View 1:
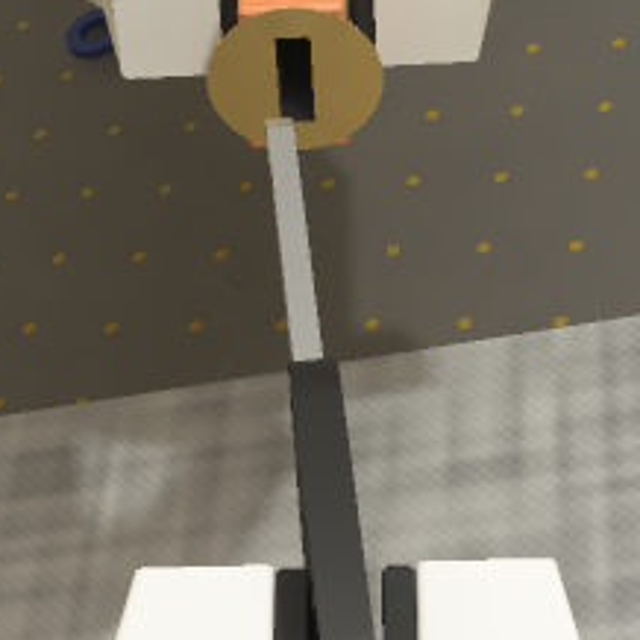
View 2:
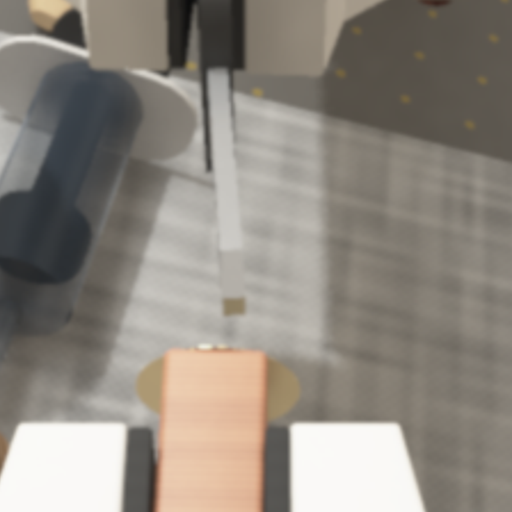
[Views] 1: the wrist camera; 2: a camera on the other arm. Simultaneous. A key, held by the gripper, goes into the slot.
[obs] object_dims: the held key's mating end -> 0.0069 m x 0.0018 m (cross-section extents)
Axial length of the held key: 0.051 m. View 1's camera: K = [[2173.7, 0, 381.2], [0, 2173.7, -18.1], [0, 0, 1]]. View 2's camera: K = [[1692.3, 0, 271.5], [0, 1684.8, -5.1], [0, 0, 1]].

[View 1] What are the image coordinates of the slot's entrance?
(295, 80)

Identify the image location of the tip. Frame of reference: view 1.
(278, 128)

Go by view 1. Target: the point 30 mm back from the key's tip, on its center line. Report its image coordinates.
(323, 499)

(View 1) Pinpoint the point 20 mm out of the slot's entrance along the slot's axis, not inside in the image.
(293, 262)

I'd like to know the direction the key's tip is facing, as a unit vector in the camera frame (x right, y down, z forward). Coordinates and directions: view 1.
[-0.12, -0.70, 0.70]

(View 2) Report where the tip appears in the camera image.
(234, 306)

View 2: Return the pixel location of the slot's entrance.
(217, 389)

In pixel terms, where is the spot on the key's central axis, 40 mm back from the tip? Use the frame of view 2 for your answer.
(211, 6)

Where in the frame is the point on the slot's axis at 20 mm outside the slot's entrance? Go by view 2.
(227, 181)

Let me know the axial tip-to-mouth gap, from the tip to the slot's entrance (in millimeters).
7 mm

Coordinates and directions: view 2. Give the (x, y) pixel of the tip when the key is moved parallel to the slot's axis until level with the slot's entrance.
(231, 383)

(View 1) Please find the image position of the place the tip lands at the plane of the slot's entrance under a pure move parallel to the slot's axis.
(279, 69)

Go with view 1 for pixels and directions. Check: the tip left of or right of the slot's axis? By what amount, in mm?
left, 1 mm

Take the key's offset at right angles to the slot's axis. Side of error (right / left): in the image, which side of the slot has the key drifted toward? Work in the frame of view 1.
Left

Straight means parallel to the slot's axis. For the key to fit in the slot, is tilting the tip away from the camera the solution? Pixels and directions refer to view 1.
Yes

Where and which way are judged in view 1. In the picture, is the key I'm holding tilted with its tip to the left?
Yes

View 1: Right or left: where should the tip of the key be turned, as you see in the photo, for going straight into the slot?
right

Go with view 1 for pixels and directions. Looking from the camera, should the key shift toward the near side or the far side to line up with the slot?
Far side

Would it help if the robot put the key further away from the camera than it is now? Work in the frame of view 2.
Yes
